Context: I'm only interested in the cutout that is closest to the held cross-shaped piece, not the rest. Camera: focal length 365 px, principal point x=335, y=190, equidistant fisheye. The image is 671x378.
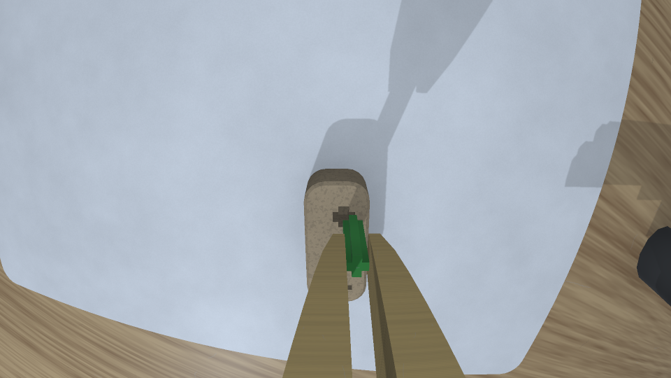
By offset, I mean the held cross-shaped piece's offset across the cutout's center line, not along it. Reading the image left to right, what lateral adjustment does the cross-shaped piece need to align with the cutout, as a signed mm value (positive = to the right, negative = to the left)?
-4 mm
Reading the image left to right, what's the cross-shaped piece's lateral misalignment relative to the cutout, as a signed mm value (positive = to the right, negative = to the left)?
+4 mm
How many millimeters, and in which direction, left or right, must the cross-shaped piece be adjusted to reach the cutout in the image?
4 mm, left
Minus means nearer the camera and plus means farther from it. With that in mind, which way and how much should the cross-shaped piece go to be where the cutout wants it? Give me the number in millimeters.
-3 mm
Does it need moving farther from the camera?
No.
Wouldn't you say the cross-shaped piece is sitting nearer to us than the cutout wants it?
No
